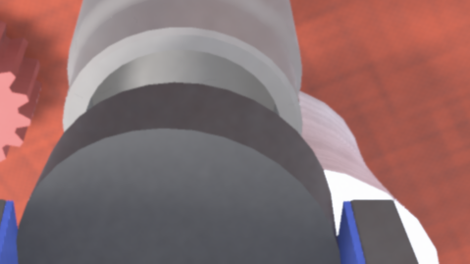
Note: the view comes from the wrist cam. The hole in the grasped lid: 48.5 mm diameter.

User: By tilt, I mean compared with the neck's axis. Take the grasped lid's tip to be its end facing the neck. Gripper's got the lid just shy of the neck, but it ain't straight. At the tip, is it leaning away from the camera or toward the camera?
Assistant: Away
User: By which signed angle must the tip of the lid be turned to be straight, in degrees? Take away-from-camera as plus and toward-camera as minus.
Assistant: -8°
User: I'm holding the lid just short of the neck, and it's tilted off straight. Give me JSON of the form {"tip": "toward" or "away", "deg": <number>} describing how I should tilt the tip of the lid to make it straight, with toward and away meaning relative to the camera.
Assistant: {"tip": "toward", "deg": 8}
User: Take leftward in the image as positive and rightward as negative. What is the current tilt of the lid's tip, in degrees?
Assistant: -4°
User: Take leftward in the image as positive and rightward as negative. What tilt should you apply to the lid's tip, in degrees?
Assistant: 4°
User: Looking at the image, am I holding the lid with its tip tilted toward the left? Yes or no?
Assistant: No
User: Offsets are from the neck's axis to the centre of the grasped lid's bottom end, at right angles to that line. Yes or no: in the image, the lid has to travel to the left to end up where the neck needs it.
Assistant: Yes
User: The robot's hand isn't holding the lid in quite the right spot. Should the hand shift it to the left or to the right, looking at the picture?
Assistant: It should shift it to the left.
